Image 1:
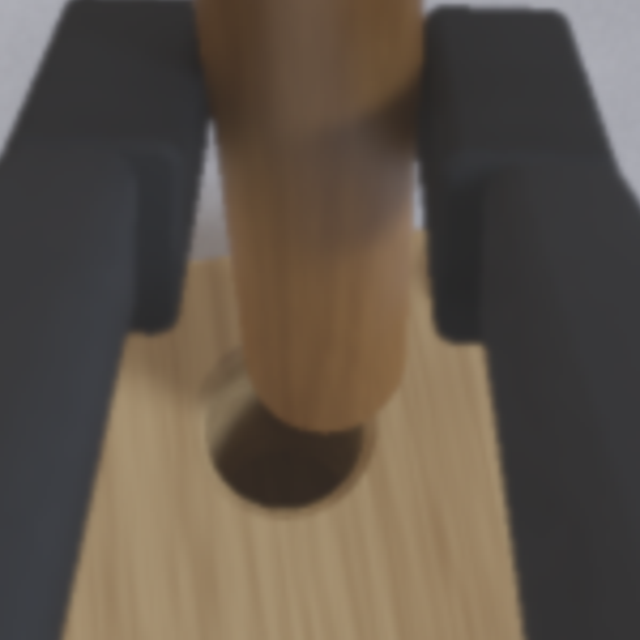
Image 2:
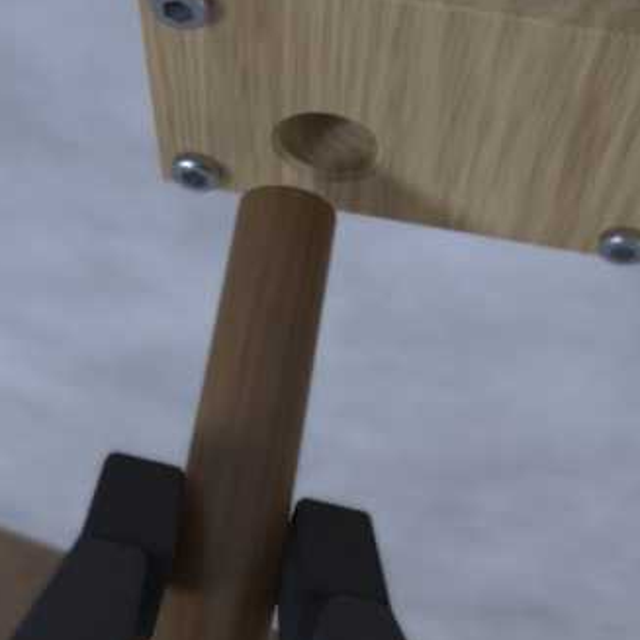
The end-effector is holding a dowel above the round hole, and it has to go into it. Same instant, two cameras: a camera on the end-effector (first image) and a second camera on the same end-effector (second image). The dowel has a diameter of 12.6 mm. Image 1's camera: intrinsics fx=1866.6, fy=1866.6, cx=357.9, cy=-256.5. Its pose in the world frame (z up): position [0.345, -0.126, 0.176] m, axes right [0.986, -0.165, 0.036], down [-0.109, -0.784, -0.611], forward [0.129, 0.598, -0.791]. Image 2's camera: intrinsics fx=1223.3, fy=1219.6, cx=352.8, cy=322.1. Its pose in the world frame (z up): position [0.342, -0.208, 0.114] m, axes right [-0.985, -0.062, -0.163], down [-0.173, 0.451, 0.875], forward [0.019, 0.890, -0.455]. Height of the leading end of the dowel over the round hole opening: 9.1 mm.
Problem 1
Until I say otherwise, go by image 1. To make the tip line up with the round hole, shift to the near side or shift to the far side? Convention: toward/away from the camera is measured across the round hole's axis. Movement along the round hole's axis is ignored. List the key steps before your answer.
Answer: Image 1: tip at (325,349), round hole at (285,423)
Image 2: tip at (287,212), round hole at (327,148)
Let g be the gap along the axis, d the offset away from image 1's camera, and s the offset to the right in image 1
s ≈ 3.0 mm
In image 1 it looks 5.3 mm out along the axis: 0.3 g + 0.95 d - 0.03 s = 5.3
In image 2 it looks 8.9 mm out along the axis: 0.82 g + 0.57 d - 0.06 s = 8.9
Solving: g = 9.1 mm, d = 2.8 mm
=> near side
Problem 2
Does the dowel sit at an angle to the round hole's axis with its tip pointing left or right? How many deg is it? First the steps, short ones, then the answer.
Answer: Tip at (325,349)
50 mm back along its center line: (311,28)
If it were straight, that would be at (345,33)
The difference has a component of 33.9 px left
At about 17.81 px/mm, that's 33.9 / 17.81 = 1.9 mm
Its tail end leans asin(1.9 / 50) = 2° that way, so its tip points right
=> right, 2 degrees
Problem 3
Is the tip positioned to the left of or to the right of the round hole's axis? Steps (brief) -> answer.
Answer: Tip at (325,349), round hole at (285,423)
Gap along the axis ≈ 9.1 mm
Pushed straight in, it lands at (323,389)
Its miss has a component of 37.0 px right
Scale that way ≈ 12.4 px/mm
Offset = 37.0 / 12.4 = 3.0 mm
=> right
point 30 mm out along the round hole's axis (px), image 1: (287,279)
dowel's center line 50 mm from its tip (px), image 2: (217,604)
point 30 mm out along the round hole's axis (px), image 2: (283,356)
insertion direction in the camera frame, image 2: [0.16, -0.88, 0.46]
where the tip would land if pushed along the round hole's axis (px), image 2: (300,153)
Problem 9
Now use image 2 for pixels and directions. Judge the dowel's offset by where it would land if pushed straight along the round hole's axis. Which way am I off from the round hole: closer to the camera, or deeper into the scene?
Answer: Deeper into the scene.
